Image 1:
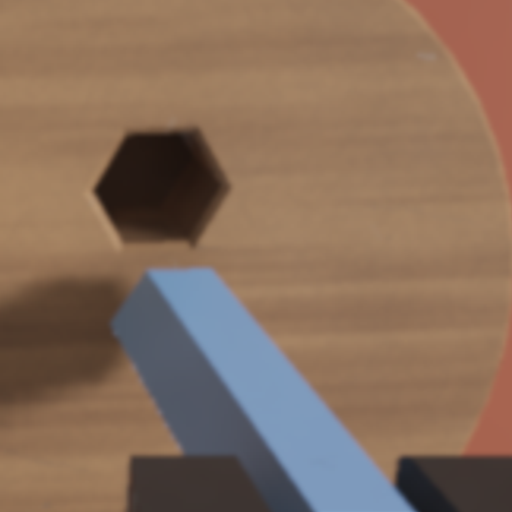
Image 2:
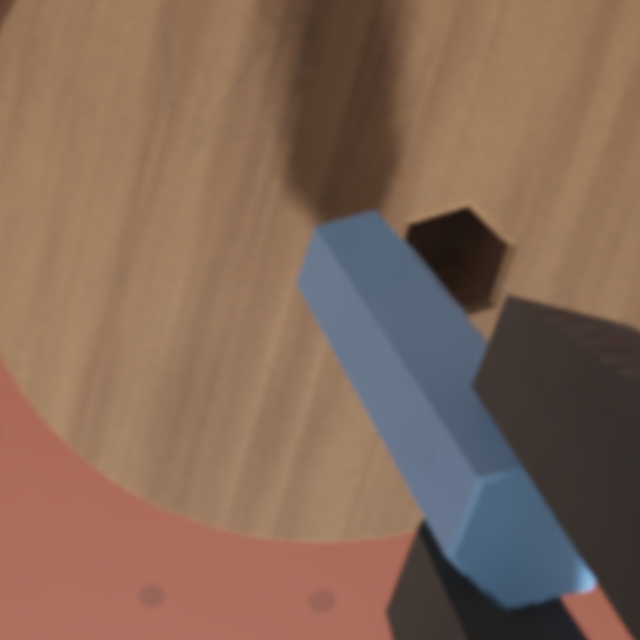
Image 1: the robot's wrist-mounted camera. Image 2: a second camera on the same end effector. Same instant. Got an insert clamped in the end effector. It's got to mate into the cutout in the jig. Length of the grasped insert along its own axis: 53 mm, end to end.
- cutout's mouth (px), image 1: (158, 190)
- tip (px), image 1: (174, 322)
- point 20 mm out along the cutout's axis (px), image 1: (207, 254)
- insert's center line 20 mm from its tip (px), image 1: (227, 400)
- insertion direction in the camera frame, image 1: [-0.01, -0.36, 0.93]
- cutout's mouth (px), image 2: (451, 264)
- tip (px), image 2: (354, 266)
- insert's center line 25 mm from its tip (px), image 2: (422, 367)
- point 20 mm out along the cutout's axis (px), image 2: (509, 336)
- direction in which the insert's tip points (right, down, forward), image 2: [-0.03, -0.37, 0.93]
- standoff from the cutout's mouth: 5.3 mm
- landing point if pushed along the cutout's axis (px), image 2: (344, 249)
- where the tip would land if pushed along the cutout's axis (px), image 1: (162, 303)
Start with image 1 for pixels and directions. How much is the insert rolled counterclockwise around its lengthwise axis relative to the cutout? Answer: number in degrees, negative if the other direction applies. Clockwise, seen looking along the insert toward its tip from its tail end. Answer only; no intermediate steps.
-2
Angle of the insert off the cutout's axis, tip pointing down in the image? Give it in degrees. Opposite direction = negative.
1
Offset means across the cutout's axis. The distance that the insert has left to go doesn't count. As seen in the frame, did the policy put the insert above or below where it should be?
Below
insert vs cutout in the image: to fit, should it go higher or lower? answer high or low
high
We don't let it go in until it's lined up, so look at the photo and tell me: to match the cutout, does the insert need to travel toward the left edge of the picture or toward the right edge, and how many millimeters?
Toward the left edge, 1.1 mm
